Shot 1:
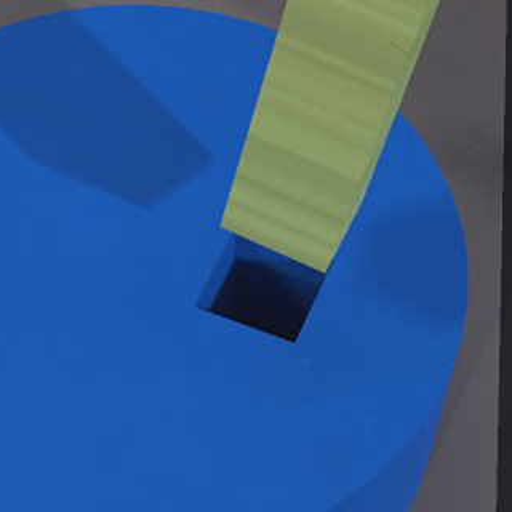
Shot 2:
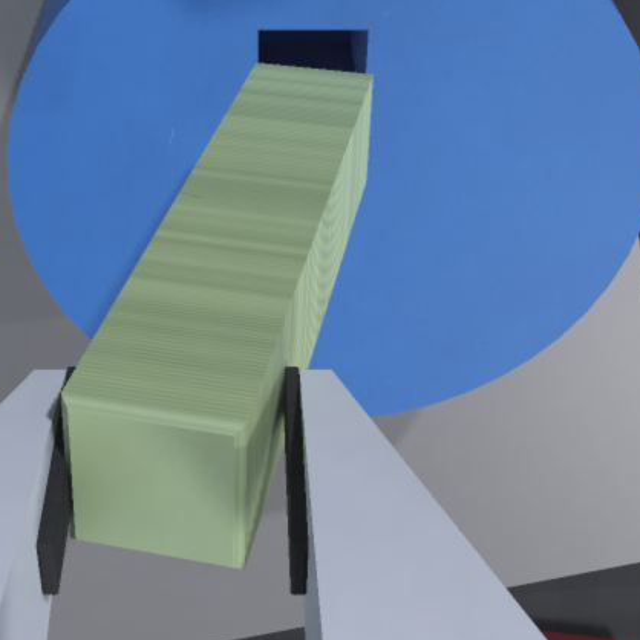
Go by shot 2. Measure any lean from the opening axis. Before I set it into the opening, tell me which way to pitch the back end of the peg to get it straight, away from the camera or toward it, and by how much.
Away from the camera by 8.2°

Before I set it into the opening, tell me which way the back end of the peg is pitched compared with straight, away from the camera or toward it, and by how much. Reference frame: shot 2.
Toward the camera by 8.2°

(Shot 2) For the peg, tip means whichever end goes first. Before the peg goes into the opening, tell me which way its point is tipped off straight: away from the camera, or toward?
Away

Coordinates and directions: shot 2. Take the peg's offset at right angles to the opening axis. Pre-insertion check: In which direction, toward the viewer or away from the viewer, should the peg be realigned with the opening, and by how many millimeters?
Away from the viewer, 3.6 mm

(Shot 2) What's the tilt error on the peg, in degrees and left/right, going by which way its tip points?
12.2° right
